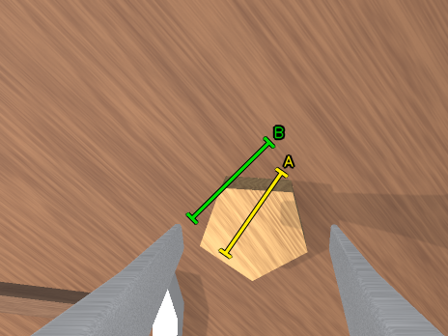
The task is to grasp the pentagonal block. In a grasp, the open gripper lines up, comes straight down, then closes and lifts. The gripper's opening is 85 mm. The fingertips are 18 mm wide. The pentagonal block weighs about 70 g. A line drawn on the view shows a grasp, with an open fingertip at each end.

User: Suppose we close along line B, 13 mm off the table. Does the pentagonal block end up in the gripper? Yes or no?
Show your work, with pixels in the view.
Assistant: Open fingertips: [192, 218] and [269, 142]
Way in: clear.
The fingers overlap it by 13 mm from their tips.
They only catch its edge, so the first finger pushes it aside.
Answer: No
